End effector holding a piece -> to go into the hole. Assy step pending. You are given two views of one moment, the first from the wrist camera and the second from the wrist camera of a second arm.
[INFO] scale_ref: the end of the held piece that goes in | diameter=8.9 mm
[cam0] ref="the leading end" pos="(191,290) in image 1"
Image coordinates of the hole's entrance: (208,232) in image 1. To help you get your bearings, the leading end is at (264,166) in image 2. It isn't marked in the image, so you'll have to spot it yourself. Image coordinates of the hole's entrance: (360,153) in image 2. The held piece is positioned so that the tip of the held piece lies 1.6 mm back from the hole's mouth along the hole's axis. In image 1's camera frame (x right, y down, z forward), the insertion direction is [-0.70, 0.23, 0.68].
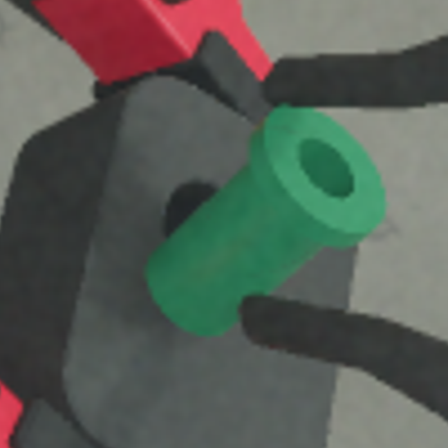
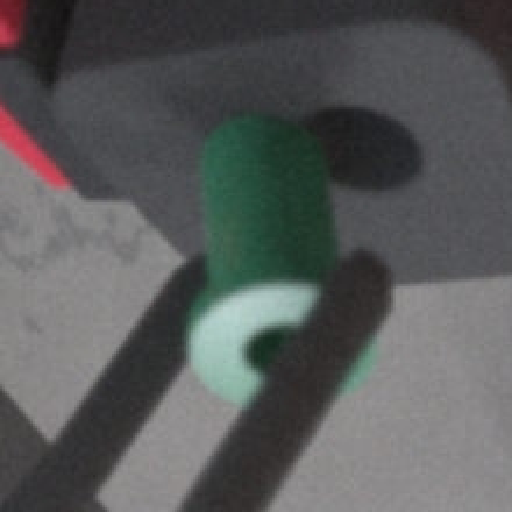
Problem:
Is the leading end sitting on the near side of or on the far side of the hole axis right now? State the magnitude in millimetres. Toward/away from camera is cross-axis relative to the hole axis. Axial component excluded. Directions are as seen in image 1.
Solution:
5.6 mm to the near side
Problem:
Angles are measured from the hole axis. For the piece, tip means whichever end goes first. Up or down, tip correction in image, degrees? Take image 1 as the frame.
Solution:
Up 18°
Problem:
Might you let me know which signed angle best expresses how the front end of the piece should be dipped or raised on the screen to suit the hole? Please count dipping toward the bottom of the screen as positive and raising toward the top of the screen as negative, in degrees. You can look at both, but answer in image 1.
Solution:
-18°
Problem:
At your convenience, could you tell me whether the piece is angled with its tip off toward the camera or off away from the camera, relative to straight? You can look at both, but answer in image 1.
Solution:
Toward
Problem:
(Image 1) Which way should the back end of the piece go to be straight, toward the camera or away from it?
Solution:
Toward the camera, by 7°.
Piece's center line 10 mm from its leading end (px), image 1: (264,224)
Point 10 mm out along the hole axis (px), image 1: (287,203)
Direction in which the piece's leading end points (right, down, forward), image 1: [-0.63, 0.53, 0.57]
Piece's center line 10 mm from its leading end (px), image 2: (276,265)
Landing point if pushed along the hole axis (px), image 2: (267,148)
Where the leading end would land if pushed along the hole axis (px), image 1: (178,294)
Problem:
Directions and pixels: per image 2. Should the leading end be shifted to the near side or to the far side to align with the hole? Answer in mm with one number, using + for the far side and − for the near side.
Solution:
-2.2
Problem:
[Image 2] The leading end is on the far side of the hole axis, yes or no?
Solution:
Yes
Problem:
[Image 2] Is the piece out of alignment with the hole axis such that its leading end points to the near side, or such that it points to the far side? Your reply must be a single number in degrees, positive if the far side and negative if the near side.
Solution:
15
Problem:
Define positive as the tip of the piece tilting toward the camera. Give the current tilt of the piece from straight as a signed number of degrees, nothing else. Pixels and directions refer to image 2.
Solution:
-15
